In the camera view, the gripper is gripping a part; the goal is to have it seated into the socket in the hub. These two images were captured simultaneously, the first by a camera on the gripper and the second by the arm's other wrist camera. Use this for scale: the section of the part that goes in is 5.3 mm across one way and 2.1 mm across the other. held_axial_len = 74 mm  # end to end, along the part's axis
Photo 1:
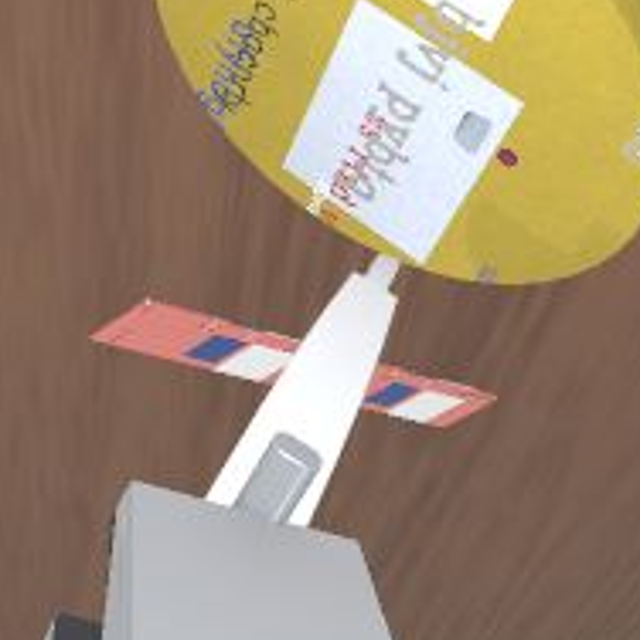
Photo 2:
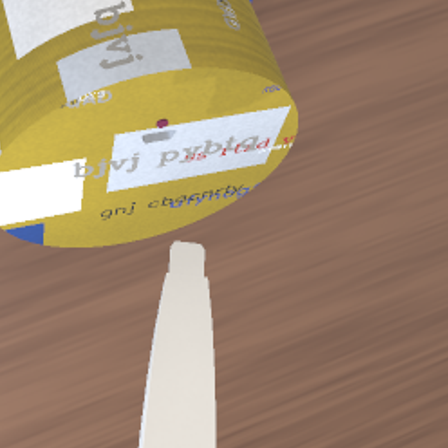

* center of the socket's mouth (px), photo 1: (471, 131)
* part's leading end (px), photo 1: (381, 271)
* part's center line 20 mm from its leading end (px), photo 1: (310, 403)
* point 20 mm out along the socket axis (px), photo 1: (372, 269)
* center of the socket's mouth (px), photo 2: (158, 136)
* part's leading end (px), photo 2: (187, 245)
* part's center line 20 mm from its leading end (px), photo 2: (180, 368)
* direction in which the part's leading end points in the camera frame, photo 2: [0.06, -0.80, 0.60]
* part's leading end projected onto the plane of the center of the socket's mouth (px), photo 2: (151, 135)
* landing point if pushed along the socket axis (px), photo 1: (483, 128)

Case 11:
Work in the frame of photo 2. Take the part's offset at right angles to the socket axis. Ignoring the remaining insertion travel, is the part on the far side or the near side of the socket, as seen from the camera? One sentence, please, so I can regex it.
It is on the near side.

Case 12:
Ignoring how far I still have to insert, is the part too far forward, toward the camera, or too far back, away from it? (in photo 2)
It's too far forward.

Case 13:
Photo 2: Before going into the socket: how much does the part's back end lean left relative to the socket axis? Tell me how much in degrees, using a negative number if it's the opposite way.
18.0

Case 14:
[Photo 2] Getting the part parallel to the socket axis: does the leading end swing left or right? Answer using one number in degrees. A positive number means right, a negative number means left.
-18.0

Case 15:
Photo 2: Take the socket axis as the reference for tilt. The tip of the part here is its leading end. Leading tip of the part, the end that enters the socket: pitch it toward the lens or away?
Toward the lens

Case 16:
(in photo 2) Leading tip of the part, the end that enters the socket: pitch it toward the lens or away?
Toward the lens

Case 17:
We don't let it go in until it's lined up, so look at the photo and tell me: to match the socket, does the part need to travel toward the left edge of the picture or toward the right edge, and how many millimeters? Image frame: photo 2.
Toward the right edge, 1 mm
